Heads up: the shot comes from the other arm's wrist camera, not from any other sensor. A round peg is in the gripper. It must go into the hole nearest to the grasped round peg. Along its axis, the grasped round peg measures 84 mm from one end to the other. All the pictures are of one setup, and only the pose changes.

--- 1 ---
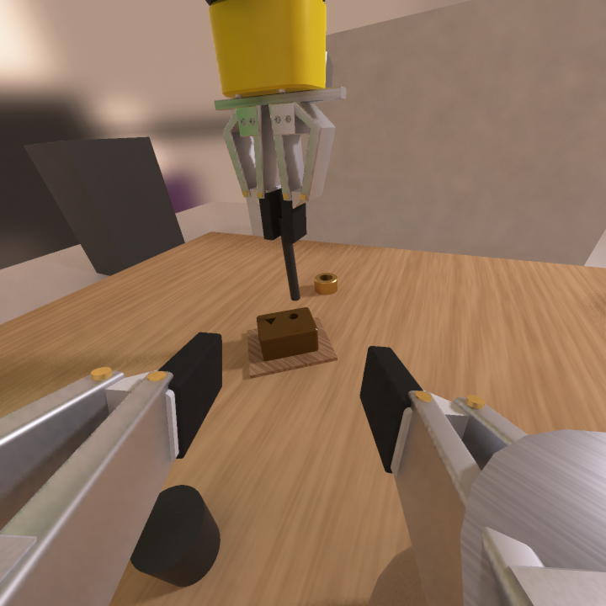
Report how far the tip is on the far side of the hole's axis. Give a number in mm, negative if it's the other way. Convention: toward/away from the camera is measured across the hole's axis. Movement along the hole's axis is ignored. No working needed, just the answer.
+2

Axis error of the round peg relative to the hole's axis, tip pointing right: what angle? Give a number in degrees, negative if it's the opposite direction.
+2

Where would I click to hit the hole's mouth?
(293, 316)

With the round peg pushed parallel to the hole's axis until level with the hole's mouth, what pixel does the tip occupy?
(297, 314)

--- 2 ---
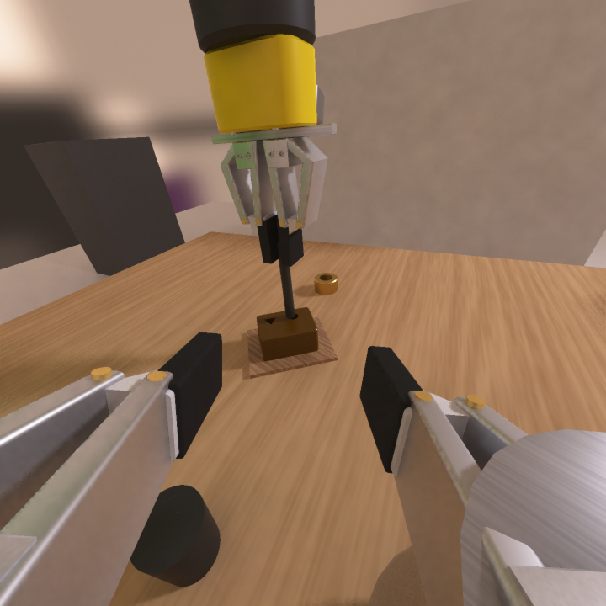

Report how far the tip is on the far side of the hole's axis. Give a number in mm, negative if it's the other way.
-1

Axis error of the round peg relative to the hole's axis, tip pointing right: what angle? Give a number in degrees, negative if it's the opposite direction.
0

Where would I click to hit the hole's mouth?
(293, 316)

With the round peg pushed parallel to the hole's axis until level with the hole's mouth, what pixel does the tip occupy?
(290, 317)

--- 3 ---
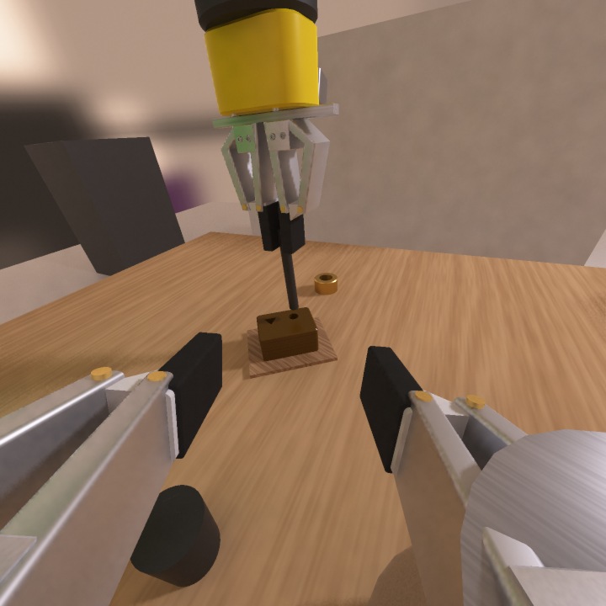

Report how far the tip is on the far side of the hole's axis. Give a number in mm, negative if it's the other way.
-1

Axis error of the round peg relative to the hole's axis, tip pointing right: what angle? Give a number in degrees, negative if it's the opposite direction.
+2

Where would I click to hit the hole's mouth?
(293, 316)

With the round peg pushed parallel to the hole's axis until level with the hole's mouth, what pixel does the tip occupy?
(295, 316)

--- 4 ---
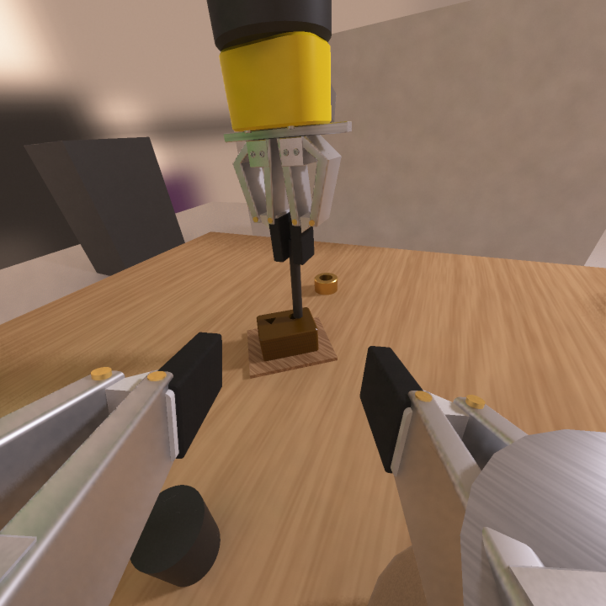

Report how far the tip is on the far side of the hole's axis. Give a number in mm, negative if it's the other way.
-4

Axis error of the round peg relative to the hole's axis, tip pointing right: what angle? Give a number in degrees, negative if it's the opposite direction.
-2

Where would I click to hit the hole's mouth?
(293, 316)

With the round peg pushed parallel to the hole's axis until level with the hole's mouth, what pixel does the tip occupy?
(298, 317)

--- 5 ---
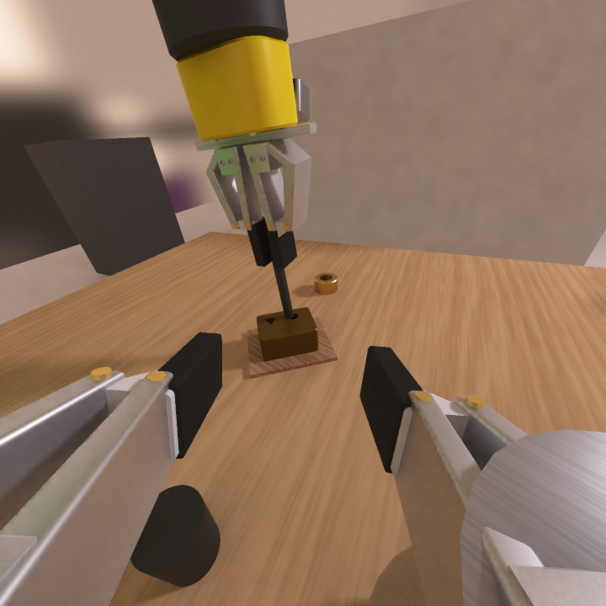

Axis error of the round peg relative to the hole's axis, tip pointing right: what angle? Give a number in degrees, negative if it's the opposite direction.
+4

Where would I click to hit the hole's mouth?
(293, 316)

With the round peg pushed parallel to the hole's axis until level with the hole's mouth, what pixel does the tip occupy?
(289, 316)

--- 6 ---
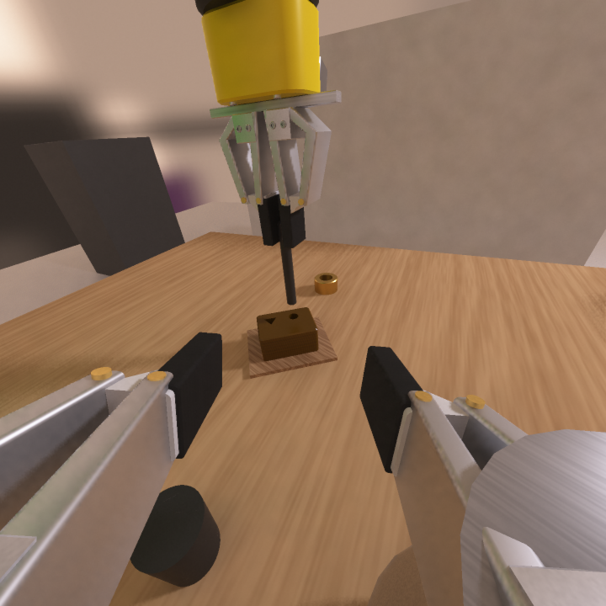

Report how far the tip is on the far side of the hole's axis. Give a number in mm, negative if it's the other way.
0

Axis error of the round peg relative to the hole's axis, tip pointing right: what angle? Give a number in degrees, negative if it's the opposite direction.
0

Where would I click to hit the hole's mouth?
(293, 316)

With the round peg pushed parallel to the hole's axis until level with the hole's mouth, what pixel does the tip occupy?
(293, 316)
